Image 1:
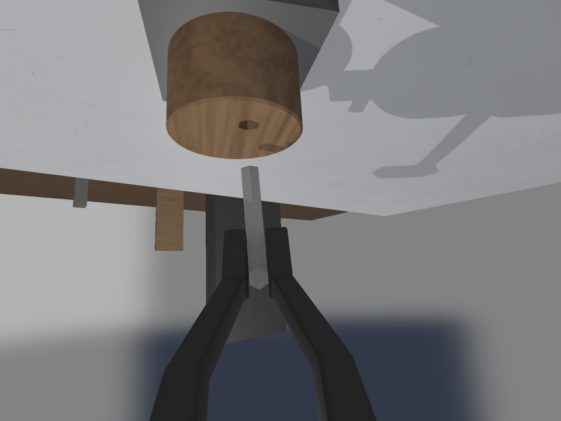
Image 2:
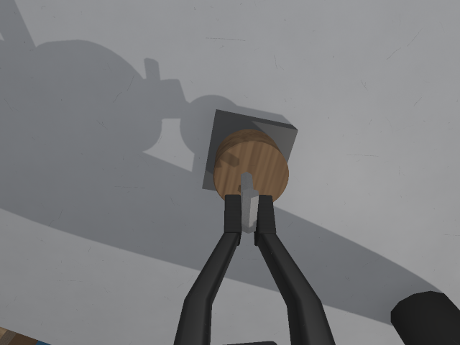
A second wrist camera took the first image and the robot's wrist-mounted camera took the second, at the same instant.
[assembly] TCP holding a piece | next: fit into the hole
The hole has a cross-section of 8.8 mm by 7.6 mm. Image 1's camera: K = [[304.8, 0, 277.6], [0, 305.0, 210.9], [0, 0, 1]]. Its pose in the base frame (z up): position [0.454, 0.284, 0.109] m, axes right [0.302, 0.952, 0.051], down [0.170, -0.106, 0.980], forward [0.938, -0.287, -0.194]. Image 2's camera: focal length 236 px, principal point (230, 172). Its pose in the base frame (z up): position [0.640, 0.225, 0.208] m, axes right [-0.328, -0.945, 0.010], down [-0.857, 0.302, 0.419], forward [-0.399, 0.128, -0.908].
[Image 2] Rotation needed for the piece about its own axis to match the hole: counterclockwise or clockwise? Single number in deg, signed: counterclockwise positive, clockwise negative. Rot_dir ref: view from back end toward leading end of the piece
-10
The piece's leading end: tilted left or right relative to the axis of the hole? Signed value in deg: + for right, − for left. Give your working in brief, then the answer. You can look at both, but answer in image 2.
Leading end at (246, 176)
50 mm back along its center line: (248, 225)
If it were straight, that would be at (253, 222)
The difference has a component of 5.4 px left
At about 2.08 px/mm, that's 5.4 / 2.08 = 2.6 mm
Its back end leans asin(2.6 / 50) = 3° that way, so its leading end points right
Answer: 3
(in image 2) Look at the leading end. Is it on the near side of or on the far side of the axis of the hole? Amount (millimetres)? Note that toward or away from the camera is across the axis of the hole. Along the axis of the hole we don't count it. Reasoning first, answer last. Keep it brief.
Image 2: leading end at (246, 176), hole at (243, 188)
Image 1: leading end at (249, 168), hole at (248, 125)
Let g be the gap along the axis, d the offset away from image 2's camera, and s the offset to the right in image 2
s ≈ 3.4 mm
In image 2 it looks -7.7 mm out along the axis: 0.48 g + 0.87 d - 0.02 s = -7.7
In image 1 it looks 18.3 mm out along the axis: 0.89 g - 0.45 d + 0.09 s = 18.3
Solving: g = 12.3 mm, d = -15.6 mm
Answer: near side, 15.6 mm
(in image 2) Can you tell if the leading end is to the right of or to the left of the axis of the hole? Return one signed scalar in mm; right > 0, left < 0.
3.4
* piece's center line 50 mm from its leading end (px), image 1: (259, 286)
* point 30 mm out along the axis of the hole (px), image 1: (251, 199)
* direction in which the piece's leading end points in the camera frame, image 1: [-0.10, -0.97, 0.23]
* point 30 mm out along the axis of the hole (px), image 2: (245, 211)
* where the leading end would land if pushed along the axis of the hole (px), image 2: (245, 169)
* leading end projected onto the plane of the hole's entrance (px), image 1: (248, 142)
